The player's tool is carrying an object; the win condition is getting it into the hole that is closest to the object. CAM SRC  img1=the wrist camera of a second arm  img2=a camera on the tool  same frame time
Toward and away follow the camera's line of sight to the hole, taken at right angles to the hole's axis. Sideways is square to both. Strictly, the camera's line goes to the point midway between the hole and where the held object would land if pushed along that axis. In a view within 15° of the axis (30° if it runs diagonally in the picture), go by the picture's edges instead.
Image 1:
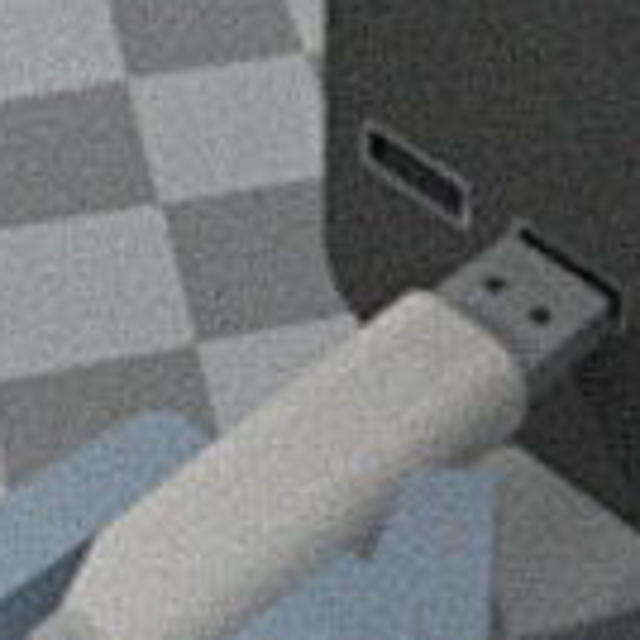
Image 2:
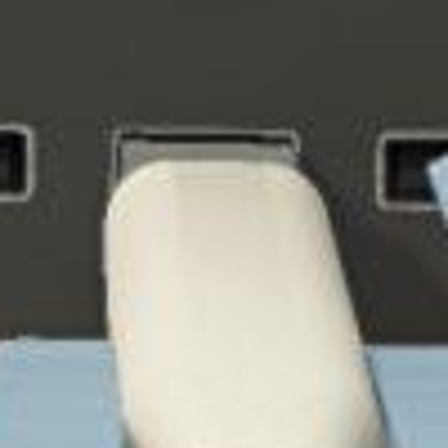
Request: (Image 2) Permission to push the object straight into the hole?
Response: Yes. It's lined up and straight, so guide it straight in.
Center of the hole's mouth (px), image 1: (568,275)
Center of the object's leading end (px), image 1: (558,283)
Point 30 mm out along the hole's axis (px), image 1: (330,469)
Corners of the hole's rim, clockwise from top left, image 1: (518,221), (624,291), (620,329), (515,259)
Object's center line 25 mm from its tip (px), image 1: (359,444)
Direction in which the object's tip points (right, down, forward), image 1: [0.66, -0.44, 0.60]
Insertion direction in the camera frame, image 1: [0.66, -0.44, 0.61]
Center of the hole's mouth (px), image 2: (204,166)
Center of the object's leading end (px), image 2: (205,173)
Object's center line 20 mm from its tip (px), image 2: (222,279)
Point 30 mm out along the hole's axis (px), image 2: (234,328)
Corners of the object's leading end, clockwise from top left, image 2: (120,140), (293,144), (291,206), (119,202)
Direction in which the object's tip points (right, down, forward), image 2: [0.03, -0.17, 0.98]
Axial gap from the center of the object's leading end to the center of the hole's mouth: 1.4 mm
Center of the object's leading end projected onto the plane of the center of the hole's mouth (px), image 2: (204,166)
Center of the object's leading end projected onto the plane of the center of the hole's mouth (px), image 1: (568,275)
